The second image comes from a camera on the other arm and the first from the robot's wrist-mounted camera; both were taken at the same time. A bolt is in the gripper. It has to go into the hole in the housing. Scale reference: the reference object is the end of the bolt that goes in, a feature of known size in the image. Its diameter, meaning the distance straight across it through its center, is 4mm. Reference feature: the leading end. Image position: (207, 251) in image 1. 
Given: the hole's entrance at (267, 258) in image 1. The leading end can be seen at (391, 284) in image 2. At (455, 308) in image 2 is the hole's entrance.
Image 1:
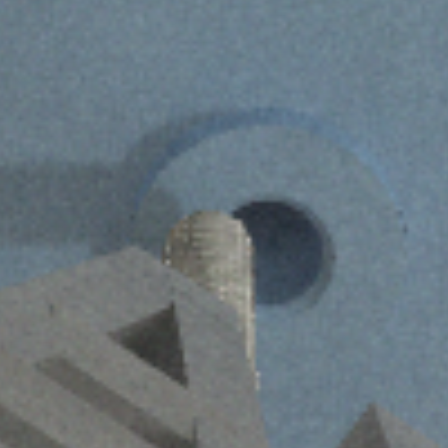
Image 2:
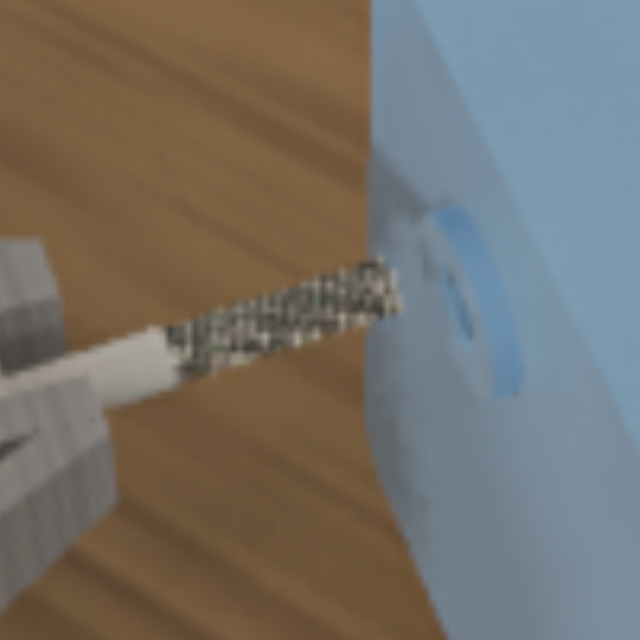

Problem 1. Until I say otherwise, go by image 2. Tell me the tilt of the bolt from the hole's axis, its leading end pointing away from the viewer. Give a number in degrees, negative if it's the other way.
2
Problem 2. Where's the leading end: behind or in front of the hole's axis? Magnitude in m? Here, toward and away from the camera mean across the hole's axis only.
0.0016 m behind
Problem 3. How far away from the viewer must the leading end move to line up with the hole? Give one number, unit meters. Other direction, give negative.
-0.0016
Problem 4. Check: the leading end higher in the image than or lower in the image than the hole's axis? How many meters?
0.0028 m higher
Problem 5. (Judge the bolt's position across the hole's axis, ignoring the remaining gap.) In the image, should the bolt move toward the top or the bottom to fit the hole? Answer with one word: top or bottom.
bottom
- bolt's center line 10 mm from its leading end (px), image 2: (250, 330)
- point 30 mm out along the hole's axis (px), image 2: (19, 467)
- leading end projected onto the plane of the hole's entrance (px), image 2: (436, 268)
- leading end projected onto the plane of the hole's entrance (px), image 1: (209, 219)
